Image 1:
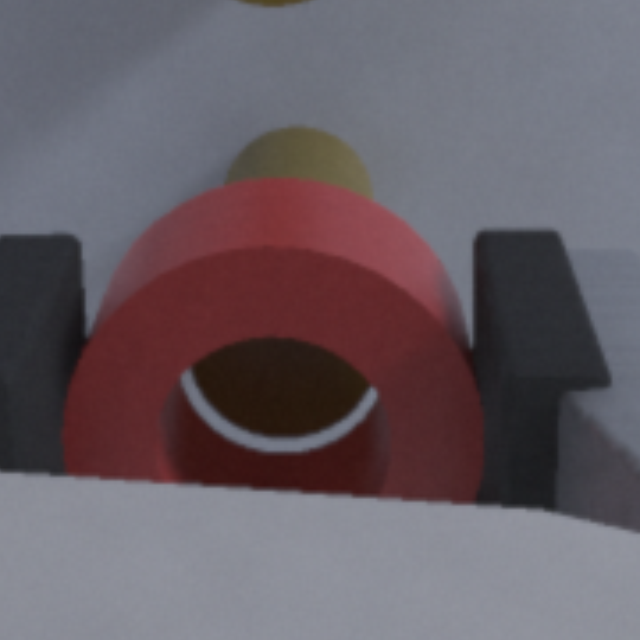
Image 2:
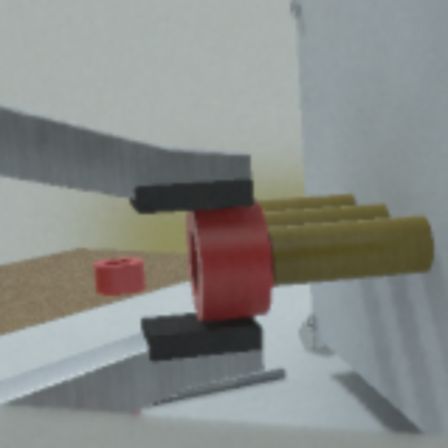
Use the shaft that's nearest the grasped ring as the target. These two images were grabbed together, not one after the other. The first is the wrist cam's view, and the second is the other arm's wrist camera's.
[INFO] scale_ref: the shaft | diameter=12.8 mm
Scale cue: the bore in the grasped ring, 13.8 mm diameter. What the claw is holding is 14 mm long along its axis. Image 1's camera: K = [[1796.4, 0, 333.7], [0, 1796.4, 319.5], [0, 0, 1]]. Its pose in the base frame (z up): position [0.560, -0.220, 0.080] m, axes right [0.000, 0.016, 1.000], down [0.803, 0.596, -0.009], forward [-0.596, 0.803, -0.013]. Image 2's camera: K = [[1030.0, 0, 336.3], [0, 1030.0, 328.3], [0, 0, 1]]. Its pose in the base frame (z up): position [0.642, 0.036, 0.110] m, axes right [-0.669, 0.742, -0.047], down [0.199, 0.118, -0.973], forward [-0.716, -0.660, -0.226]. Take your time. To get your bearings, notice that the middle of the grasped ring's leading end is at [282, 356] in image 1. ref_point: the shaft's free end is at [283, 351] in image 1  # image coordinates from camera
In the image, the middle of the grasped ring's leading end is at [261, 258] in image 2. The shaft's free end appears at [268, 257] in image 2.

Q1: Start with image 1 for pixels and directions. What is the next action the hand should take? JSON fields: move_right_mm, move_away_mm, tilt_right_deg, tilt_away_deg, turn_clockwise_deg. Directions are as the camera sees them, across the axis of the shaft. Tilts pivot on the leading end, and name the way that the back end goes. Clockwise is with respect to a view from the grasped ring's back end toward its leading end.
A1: {"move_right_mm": 0.0, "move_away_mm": 0.3, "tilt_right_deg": 0, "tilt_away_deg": 0, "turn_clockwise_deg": 0}
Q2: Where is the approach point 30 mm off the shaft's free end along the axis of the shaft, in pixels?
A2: [262, 566]
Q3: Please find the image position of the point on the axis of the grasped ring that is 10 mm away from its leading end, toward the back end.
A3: [276, 416]
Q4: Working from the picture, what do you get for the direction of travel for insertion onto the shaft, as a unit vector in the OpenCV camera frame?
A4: [0.01, -0.35, 0.94]
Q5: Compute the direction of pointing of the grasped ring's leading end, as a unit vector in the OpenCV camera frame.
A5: [0.01, -0.35, 0.94]
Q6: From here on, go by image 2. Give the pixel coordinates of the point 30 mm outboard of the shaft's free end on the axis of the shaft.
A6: [127, 270]
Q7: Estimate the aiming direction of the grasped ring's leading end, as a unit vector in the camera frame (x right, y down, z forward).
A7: [0.97, -0.10, 0.24]
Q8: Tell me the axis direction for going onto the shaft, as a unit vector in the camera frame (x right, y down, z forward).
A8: [0.96, -0.10, 0.24]
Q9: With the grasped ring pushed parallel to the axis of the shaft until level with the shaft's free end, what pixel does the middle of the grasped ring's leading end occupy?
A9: [268, 257]
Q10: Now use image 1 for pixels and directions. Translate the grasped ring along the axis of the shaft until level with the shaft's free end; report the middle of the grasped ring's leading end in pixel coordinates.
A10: [282, 348]
